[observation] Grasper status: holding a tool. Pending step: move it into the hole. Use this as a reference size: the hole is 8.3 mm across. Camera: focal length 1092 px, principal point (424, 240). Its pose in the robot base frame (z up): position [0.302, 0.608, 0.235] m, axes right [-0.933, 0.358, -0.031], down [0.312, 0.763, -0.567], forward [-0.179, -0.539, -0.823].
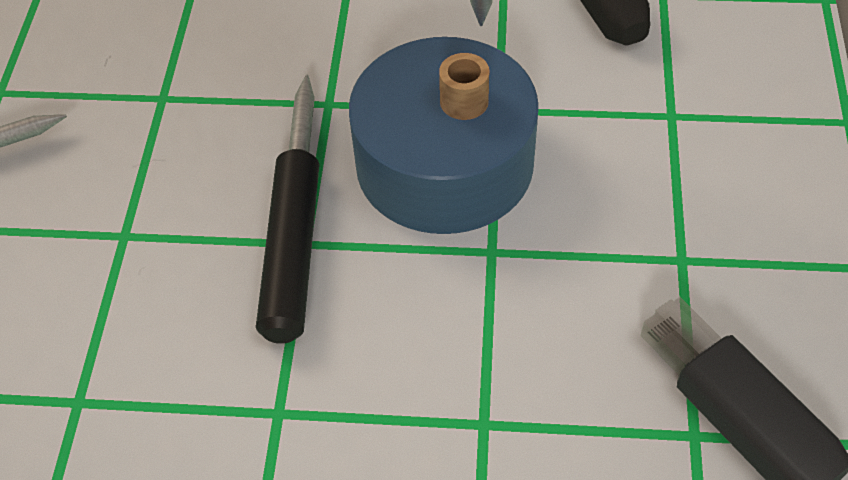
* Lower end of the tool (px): (481, 25)
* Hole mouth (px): (464, 71)
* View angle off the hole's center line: 43.3°
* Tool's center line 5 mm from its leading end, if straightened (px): (481, 10)
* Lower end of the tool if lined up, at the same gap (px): (464, 66)
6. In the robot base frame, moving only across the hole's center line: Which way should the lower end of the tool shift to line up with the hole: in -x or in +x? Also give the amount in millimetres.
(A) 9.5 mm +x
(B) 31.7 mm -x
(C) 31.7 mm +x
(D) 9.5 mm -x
A
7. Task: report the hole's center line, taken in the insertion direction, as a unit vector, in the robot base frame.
[0.00, 0.00, -1.00]
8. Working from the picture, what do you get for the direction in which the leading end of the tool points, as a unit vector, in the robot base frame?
[-0.01, -0.02, -1.00]
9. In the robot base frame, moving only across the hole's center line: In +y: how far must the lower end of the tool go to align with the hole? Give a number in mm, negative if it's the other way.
+11.8
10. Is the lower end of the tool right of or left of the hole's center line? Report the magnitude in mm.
Right, 4.1 mm
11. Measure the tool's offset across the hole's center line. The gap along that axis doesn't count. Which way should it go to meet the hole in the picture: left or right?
Left
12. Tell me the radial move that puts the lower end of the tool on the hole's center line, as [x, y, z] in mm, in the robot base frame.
[9.5, 11.8, 0.0]
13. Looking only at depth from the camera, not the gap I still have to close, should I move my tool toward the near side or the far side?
Toward the near side.
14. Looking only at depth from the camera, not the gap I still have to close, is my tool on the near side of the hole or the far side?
It's on the far side.
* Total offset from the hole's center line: 15.1 mm
